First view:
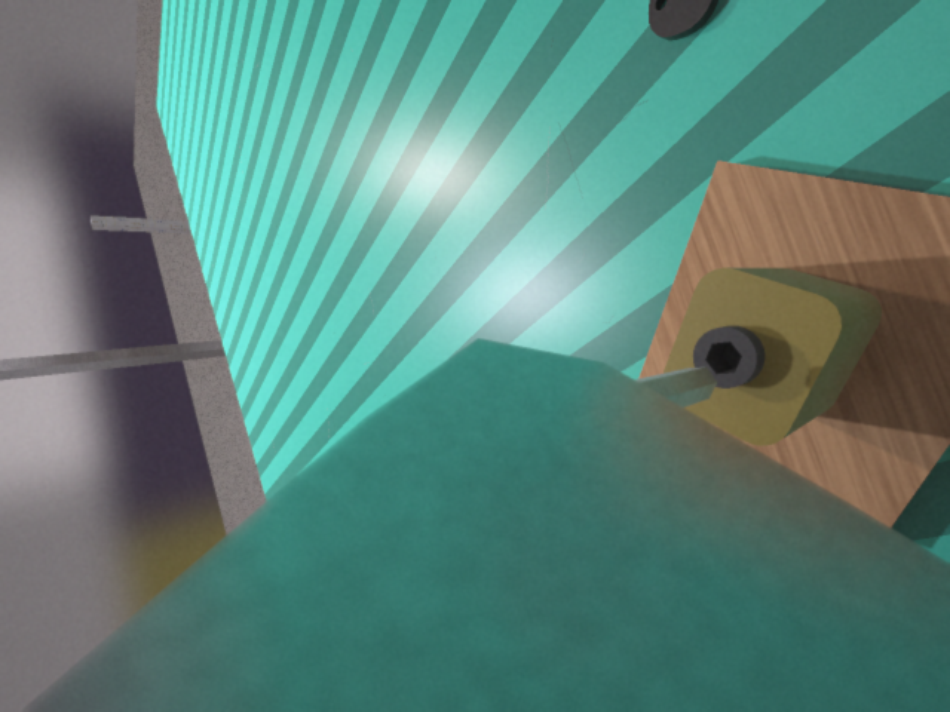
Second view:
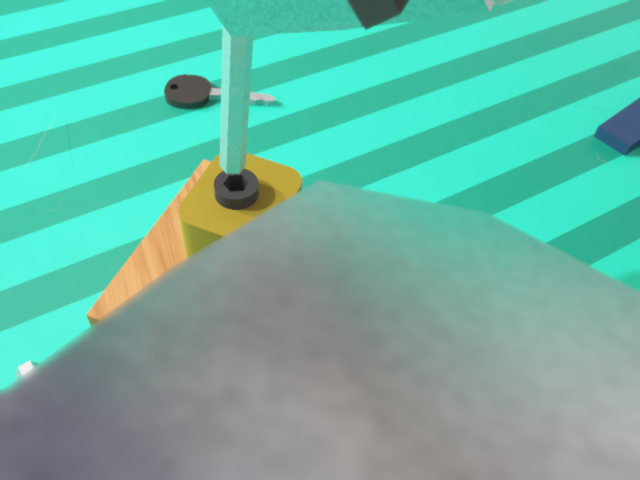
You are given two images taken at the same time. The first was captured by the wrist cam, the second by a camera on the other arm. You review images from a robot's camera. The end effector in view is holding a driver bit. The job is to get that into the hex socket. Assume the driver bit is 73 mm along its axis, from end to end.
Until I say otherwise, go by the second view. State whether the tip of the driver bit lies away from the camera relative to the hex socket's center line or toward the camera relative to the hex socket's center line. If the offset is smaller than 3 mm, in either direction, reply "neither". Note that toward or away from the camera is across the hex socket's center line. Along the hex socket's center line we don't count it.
Toward
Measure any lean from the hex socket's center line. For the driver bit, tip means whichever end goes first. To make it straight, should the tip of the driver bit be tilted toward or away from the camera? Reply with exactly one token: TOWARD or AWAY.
AWAY
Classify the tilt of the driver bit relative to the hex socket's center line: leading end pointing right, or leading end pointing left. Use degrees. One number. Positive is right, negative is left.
-4.7
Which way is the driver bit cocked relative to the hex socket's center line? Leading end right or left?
Left
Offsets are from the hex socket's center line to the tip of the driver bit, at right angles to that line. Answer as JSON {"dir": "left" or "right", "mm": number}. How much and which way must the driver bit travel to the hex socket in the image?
{"dir": "right", "mm": 1}
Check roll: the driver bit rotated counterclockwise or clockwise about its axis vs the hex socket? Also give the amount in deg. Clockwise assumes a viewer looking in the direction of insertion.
Clockwise, 1.5°
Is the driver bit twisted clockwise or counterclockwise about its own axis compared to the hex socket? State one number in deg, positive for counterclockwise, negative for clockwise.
-1.5
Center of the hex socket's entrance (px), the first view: [723, 358]
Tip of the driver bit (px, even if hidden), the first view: [699, 382]
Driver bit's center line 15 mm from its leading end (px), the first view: [668, 391]
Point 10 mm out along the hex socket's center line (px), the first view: [702, 363]
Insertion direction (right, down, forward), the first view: [0.75, -0.14, 0.64]
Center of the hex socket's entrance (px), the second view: [236, 183]
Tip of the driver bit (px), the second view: [232, 167]
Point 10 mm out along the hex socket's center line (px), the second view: [234, 159]
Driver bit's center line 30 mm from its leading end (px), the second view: [236, 79]
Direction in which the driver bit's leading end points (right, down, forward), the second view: [-0.13, 0.67, 0.73]
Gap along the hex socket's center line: 11 mm
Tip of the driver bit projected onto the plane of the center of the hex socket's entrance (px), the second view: [234, 192]
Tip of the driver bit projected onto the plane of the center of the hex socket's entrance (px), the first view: [721, 375]
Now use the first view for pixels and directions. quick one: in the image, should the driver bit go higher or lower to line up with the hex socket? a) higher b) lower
a
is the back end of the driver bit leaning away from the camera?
no
